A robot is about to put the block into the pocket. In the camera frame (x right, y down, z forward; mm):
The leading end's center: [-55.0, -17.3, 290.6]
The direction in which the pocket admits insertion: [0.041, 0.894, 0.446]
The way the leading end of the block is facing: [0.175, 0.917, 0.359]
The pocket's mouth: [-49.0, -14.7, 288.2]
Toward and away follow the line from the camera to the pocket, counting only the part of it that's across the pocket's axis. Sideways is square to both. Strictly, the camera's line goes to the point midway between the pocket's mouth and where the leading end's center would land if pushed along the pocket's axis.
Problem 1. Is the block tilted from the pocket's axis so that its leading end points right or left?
right

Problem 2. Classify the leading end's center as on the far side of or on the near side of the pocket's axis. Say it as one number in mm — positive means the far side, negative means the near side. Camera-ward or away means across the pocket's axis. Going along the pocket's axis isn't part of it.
4.5

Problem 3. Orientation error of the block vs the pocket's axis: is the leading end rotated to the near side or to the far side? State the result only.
near side

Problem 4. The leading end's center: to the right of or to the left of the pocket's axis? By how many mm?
left, 5.2 mm
